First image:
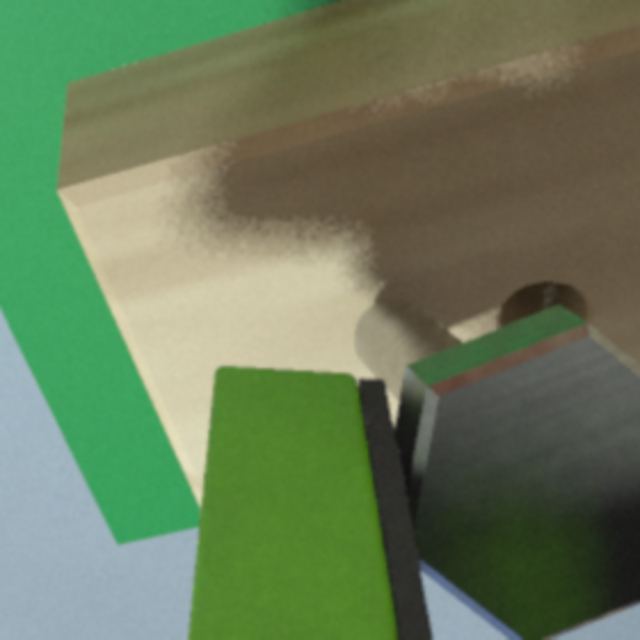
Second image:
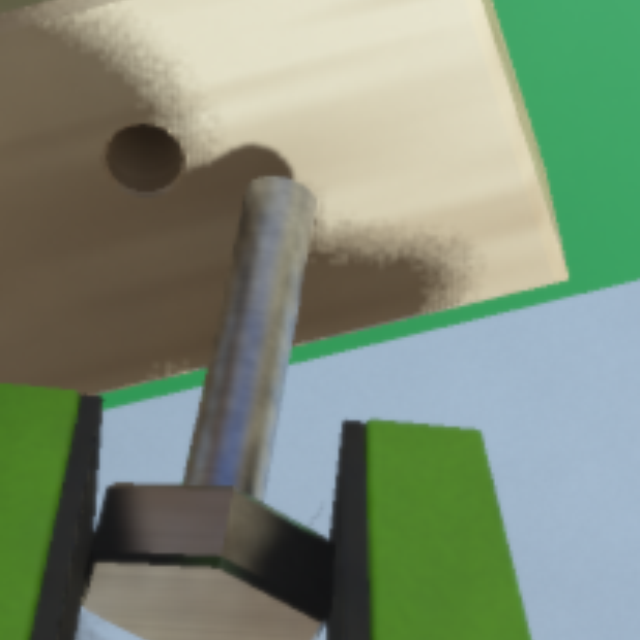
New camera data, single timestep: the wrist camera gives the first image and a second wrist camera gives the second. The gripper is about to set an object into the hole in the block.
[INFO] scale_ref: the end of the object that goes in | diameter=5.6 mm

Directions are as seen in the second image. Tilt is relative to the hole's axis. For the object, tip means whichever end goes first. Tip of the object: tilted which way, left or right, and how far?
6° to the right
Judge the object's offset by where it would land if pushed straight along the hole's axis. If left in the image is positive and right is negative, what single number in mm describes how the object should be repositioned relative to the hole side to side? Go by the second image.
+11 mm
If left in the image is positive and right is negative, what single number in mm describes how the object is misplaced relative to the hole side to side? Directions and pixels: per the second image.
-11 mm
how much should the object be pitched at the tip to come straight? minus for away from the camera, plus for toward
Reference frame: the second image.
-25°
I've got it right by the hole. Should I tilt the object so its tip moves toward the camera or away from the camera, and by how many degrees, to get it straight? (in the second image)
Tip away from the camera, 25°
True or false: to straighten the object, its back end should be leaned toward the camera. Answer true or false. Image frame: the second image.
true
